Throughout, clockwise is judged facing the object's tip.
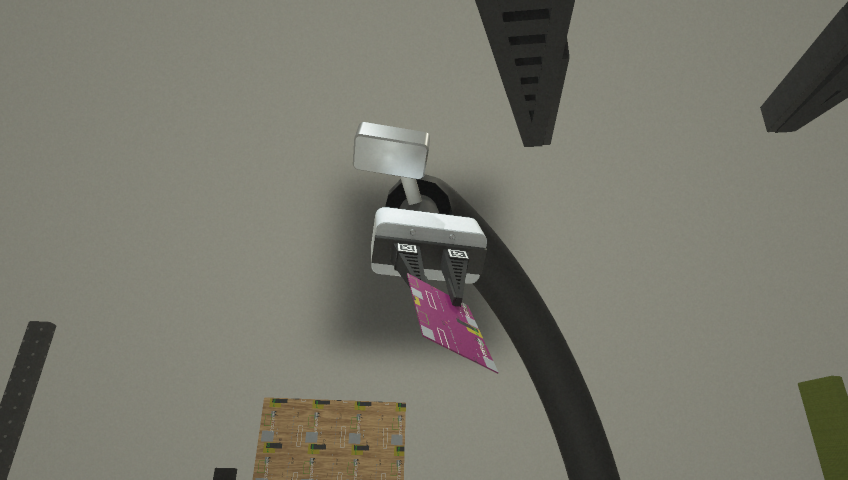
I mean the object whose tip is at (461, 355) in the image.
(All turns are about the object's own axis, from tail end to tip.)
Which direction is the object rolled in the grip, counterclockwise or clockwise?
clockwise
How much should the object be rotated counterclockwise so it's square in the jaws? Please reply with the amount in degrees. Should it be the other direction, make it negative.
+24
